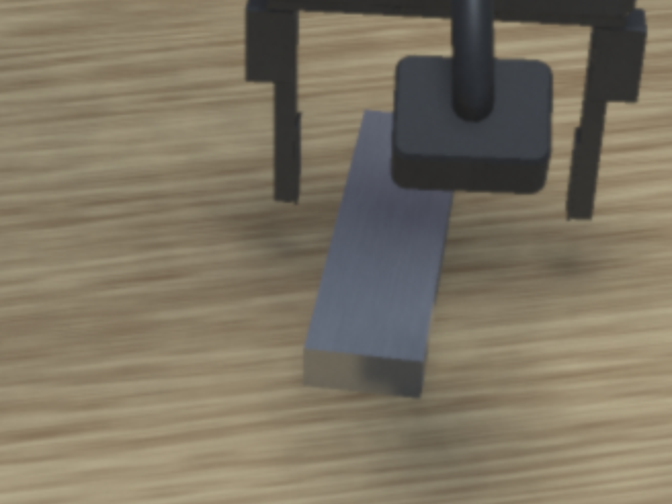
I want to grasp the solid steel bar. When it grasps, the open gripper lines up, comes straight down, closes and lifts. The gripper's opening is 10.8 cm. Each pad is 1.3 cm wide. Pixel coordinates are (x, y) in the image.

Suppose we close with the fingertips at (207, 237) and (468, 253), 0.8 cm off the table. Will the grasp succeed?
Yes
